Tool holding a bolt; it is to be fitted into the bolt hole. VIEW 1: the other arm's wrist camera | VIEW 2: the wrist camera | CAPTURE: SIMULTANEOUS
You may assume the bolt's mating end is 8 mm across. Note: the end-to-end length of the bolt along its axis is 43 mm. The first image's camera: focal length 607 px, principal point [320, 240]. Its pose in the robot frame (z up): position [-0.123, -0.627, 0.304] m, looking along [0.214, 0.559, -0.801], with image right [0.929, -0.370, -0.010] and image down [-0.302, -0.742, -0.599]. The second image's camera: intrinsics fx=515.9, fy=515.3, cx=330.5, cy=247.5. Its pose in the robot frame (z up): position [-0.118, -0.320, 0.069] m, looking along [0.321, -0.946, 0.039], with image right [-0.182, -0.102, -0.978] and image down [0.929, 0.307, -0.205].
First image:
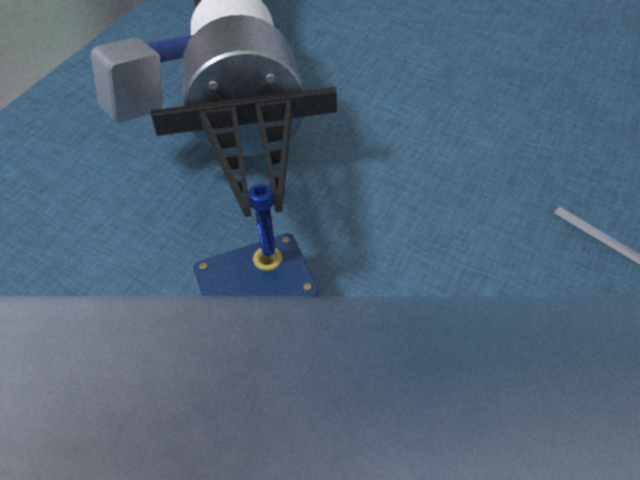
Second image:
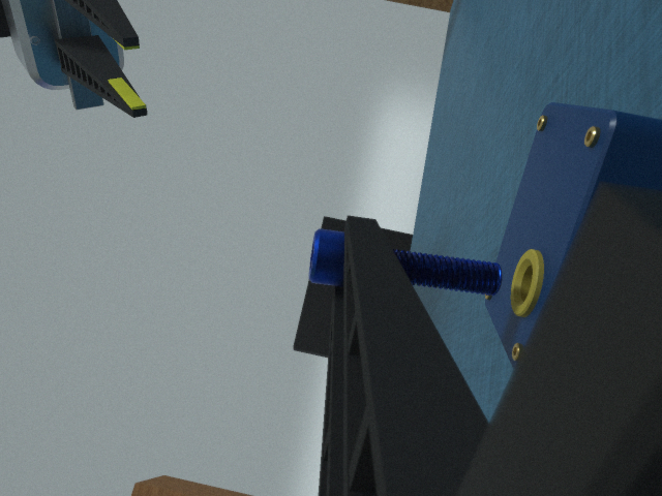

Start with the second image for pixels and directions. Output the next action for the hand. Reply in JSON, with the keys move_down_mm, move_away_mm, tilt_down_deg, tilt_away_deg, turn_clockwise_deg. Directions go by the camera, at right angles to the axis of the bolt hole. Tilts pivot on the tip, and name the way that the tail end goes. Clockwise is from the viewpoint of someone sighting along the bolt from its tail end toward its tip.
{"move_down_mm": -0.6, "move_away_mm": -0.9, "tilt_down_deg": -4, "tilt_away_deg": 7, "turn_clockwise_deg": 0}
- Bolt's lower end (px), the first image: [268, 251]
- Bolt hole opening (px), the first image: [267, 257]
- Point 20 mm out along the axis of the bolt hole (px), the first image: [264, 235]
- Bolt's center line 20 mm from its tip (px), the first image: [264, 224]
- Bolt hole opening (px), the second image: [522, 282]
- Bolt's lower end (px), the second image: [495, 279]
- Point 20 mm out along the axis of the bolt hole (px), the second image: [437, 264]
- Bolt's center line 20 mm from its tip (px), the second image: [411, 268]
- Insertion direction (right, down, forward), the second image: [0.98, 0.21, -0.04]
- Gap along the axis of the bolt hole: 6.0 mm
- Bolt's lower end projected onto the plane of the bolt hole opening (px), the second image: [520, 284]
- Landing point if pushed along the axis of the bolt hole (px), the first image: [269, 257]
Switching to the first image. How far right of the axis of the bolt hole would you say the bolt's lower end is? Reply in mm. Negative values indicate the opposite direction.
1.0
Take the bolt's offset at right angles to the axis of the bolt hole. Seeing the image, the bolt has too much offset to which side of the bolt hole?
The right
